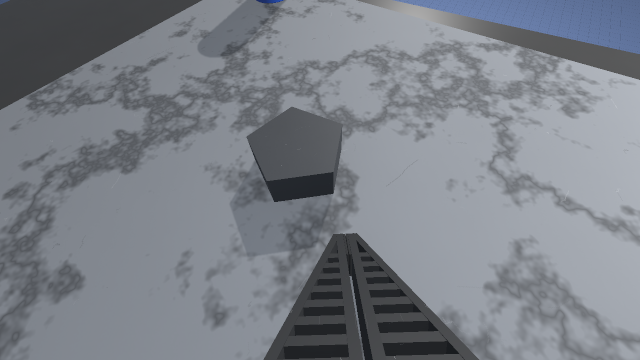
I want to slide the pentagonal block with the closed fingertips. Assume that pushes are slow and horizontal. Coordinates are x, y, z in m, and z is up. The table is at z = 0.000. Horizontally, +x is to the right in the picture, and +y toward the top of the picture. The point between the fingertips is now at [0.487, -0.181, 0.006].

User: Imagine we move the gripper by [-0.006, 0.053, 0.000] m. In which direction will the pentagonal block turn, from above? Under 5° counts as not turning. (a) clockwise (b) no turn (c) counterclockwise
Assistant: c
